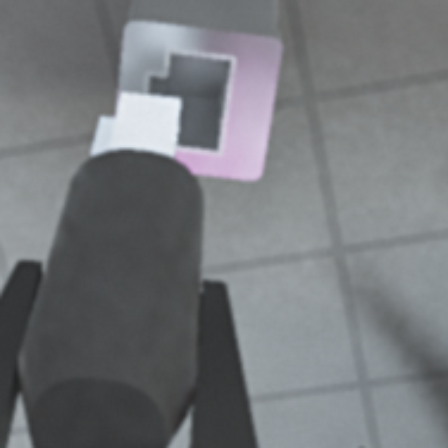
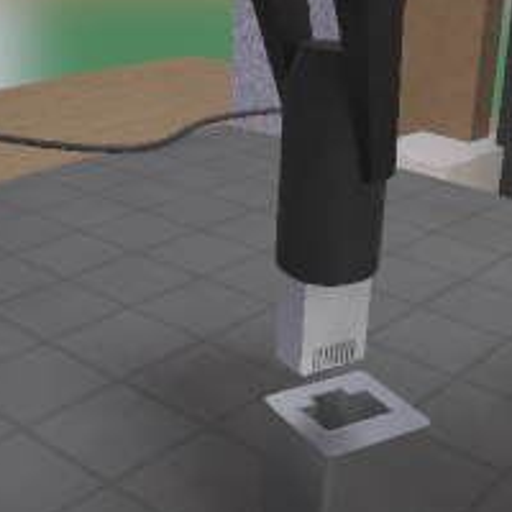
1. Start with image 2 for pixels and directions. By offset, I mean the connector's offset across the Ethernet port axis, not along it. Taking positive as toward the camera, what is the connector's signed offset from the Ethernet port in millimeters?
-2.7 mm
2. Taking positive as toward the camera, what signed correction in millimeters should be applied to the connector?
+2.7 mm
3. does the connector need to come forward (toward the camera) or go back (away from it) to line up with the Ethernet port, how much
forward, 2.7 mm
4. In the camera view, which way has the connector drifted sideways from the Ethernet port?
To the left
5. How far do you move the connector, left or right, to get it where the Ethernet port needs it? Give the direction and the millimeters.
4.7 mm right
